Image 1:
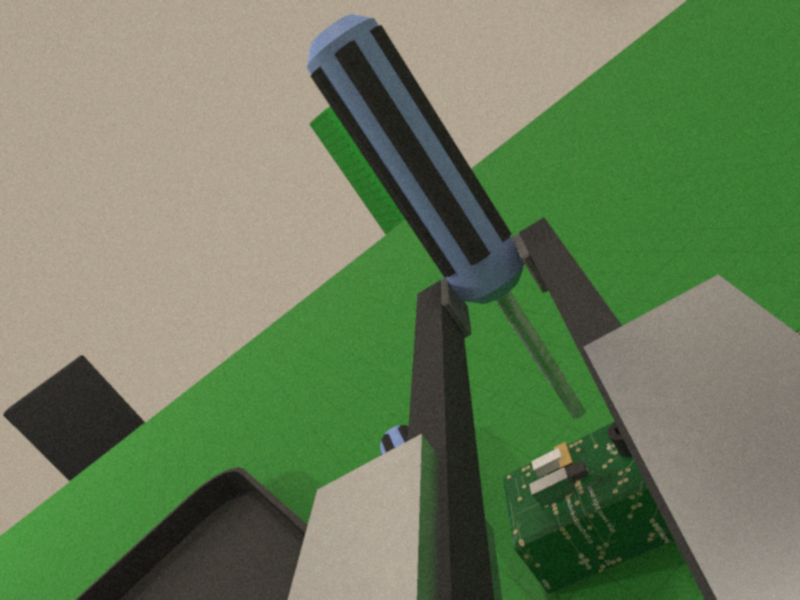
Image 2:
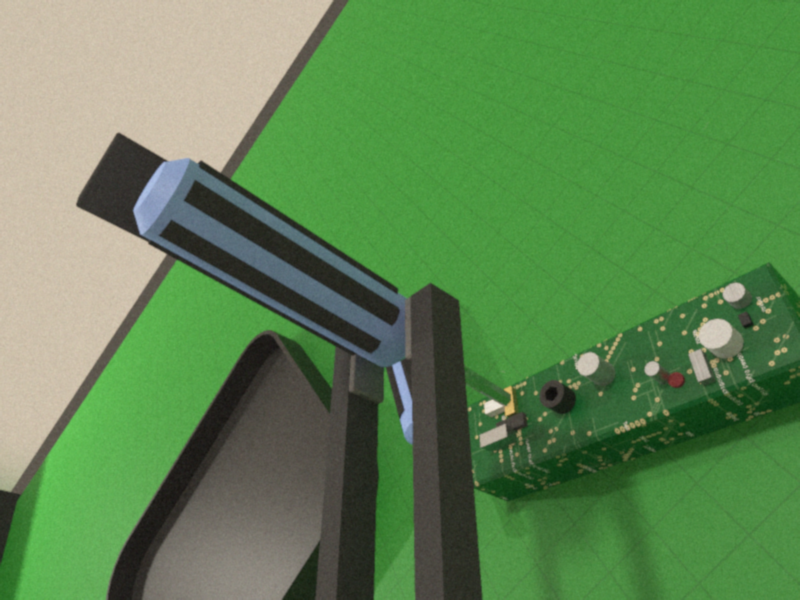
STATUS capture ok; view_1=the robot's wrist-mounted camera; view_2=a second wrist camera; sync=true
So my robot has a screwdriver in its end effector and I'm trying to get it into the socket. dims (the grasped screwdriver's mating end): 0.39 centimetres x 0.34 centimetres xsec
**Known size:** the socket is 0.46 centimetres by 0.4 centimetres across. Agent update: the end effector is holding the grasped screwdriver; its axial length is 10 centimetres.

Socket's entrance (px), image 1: (622, 428)
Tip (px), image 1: (579, 414)
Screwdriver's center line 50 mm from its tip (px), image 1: (466, 238)
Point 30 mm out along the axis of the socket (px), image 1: (563, 333)
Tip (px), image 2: (506, 399)
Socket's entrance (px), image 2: (551, 393)
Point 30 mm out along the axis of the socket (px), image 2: (477, 351)
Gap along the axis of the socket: 11 mm
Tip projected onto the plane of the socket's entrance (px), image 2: (533, 413)
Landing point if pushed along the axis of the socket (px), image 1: (601, 448)
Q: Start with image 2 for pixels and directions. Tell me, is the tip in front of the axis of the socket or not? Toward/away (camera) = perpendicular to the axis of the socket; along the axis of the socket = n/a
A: No
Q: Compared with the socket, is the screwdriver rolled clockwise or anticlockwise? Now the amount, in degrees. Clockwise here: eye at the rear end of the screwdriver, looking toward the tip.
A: 0 deg
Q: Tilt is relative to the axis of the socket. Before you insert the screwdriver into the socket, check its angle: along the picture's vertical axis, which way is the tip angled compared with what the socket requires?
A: Down
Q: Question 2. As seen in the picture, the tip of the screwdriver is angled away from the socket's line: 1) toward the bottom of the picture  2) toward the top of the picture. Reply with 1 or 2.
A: 1
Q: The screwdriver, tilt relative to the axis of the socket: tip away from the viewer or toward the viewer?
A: Toward
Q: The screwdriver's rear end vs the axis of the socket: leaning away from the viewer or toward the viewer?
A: Away
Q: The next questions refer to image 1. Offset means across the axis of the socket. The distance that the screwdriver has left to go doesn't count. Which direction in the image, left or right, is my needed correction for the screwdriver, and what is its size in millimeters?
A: Right, 7 mm
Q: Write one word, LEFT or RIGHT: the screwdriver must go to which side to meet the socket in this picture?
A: RIGHT
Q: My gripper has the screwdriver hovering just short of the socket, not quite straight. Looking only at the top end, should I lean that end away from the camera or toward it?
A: Toward the camera.
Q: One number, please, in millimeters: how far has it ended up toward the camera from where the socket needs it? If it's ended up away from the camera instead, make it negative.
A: +3 mm
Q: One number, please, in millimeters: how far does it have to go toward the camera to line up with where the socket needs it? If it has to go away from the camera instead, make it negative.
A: -3 mm
